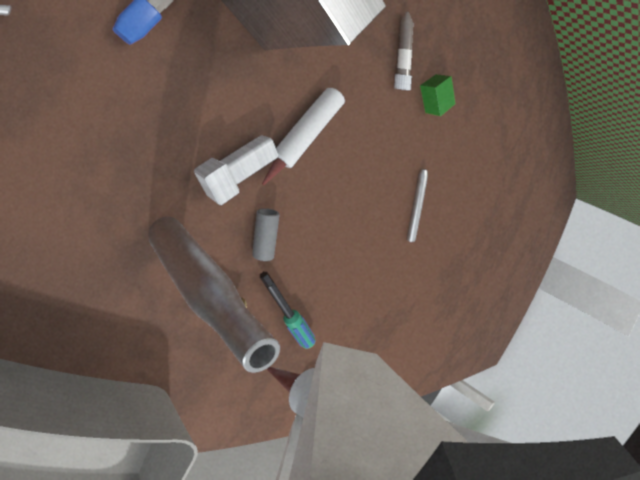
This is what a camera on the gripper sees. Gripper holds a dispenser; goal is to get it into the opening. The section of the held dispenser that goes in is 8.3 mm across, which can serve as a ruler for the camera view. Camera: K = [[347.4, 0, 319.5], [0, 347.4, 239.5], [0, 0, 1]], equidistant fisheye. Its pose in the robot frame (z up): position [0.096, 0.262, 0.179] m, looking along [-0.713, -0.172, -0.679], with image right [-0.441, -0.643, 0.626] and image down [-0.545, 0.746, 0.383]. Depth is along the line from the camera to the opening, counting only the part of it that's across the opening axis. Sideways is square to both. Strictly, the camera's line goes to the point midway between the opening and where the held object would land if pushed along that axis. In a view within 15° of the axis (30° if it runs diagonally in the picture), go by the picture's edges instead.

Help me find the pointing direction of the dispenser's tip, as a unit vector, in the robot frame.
[-0.18, 0.26, -0.95]
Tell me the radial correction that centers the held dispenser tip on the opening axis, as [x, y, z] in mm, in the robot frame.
[-0.2, -1.0, 0.0]
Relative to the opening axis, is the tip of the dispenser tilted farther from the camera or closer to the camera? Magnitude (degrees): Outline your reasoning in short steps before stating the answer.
If it were straight, the dispenser would be seen about 55° from end-on
It's seen about 42° from end-on
Its tail end leans 55 - 42 = 13° closer to the camera, so its tip points farther from the camera
=> farther, 13°
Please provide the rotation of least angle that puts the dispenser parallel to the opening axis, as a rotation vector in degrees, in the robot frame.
[-15, -10, 0]
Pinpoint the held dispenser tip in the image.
(269, 368)
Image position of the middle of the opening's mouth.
(262, 356)
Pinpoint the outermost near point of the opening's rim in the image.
(256, 349)
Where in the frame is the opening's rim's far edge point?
(268, 363)
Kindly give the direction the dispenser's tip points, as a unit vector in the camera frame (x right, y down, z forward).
[-0.69, -0.07, 0.72]
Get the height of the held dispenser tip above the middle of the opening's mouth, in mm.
5.5 mm
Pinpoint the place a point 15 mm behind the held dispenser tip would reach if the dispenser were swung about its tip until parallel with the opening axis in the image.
(297, 399)
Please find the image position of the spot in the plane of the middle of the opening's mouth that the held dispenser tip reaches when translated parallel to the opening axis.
(260, 358)
